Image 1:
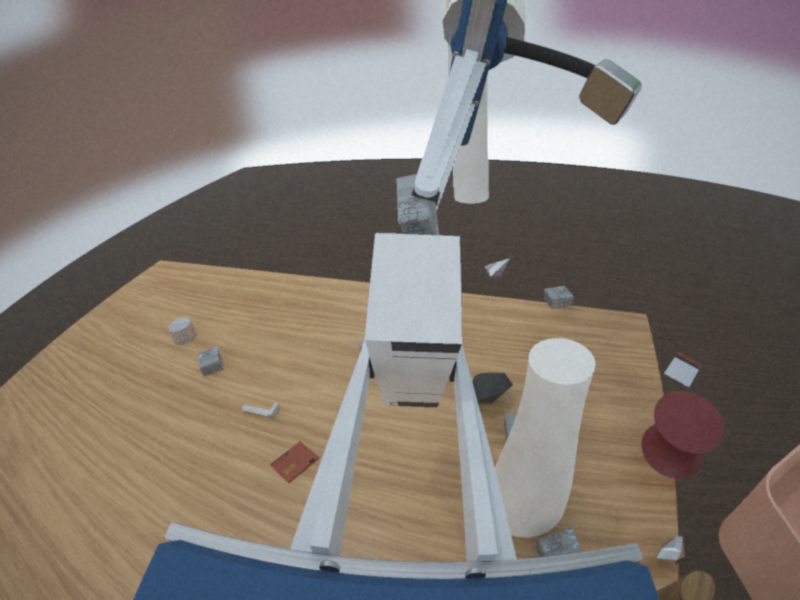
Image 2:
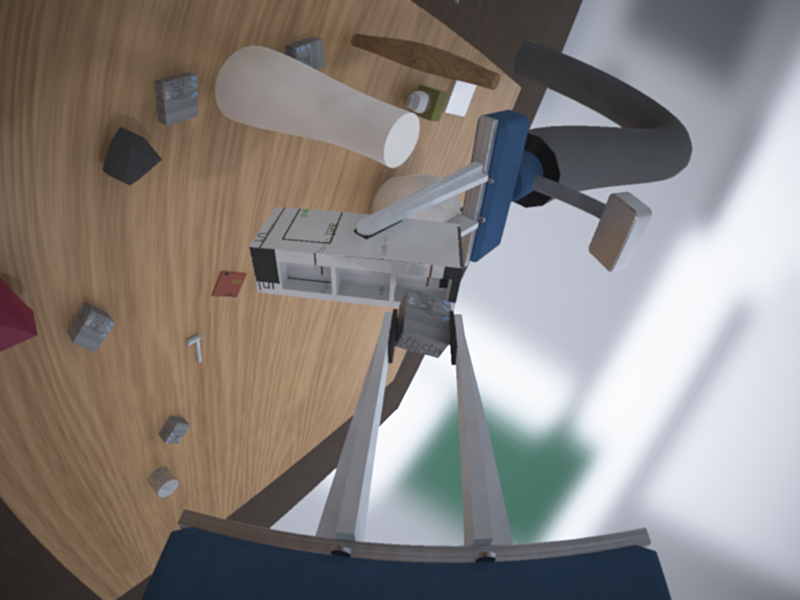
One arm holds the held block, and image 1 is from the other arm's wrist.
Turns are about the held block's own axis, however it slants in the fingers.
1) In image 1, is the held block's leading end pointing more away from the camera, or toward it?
Toward
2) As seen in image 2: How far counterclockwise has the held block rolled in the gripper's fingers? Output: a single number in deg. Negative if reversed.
-21
